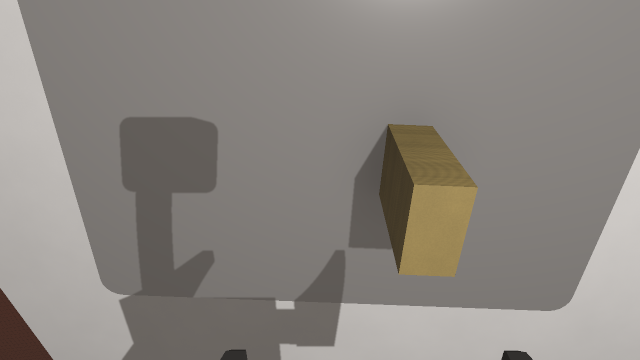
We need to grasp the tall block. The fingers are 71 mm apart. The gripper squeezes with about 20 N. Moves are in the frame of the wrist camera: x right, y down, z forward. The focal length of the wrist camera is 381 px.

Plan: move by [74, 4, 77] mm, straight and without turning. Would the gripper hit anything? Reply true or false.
false

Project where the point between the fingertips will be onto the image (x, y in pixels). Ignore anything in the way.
[505, 291]

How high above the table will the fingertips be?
93 mm

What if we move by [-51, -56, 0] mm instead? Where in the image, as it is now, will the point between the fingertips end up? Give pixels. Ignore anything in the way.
[190, 158]

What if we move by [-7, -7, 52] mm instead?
[338, 282]
